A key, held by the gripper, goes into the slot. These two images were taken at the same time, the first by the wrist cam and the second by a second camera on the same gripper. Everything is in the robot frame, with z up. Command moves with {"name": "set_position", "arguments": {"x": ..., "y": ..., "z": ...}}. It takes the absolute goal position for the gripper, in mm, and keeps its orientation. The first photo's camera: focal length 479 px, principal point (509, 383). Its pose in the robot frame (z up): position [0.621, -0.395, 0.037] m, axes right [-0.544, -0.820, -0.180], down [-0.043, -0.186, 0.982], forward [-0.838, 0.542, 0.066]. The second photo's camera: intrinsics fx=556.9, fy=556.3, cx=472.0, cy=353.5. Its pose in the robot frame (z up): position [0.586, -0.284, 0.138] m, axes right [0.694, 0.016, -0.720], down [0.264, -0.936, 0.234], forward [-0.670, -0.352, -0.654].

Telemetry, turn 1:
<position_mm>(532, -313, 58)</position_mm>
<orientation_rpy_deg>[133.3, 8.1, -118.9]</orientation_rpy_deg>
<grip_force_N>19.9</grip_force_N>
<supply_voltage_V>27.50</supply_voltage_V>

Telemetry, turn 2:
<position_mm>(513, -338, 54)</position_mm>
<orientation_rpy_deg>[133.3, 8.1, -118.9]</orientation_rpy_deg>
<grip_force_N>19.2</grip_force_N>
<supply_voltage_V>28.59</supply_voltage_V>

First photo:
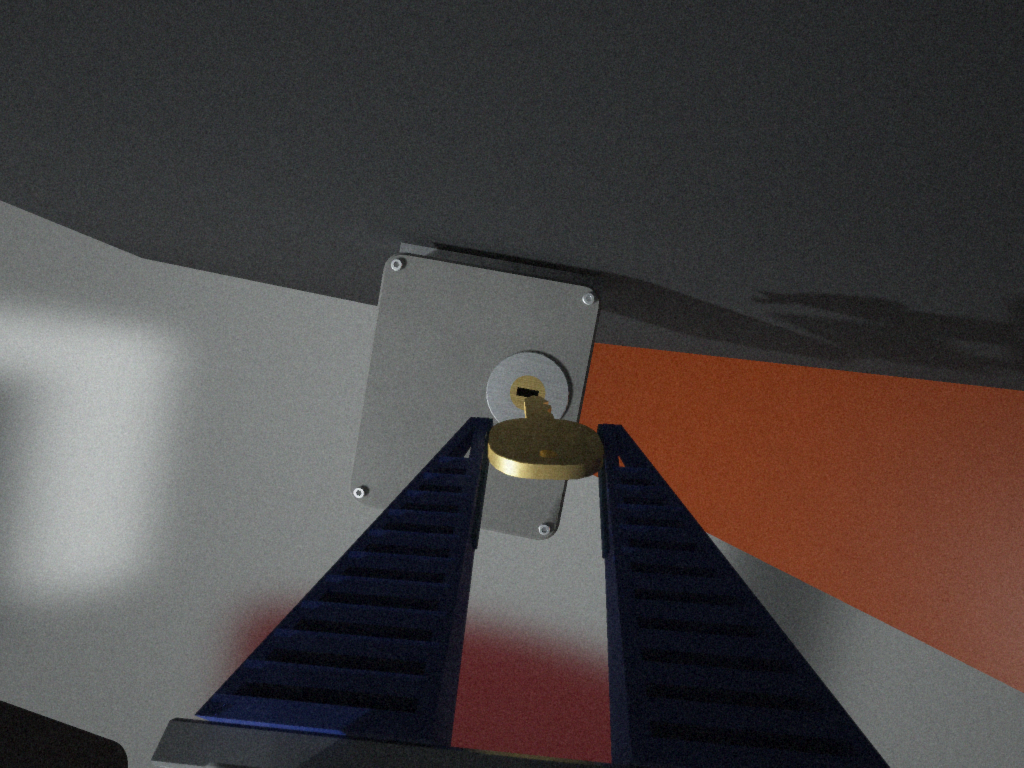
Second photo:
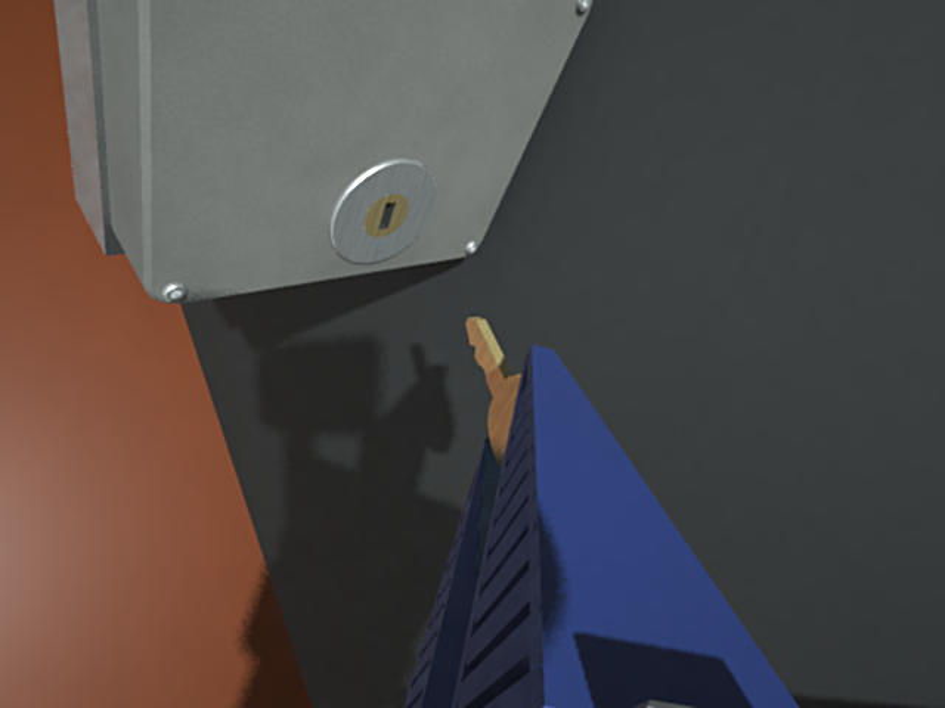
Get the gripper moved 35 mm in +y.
{"name": "set_position", "arguments": {"x": 513, "y": -303, "z": 54}}
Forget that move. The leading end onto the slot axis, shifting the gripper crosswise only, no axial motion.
{"name": "set_position", "arguments": {"x": 515, "y": -335, "z": 56}}
